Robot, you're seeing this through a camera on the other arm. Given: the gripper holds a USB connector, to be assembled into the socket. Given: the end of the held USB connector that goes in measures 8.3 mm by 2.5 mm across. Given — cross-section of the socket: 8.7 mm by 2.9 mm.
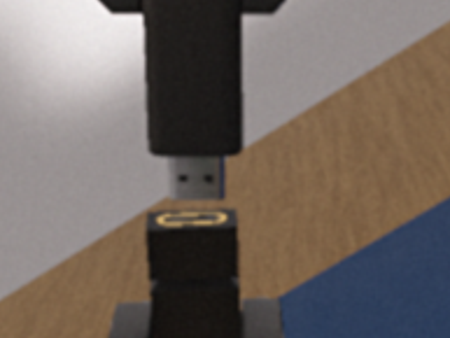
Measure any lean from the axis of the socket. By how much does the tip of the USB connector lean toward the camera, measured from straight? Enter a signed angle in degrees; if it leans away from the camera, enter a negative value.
5°
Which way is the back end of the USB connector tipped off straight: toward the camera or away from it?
The back end is tipped away from the camera.
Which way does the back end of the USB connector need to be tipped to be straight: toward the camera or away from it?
The back end needs to be tipped toward the camera.
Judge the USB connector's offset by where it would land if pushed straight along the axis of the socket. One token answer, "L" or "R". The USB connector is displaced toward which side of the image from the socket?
R
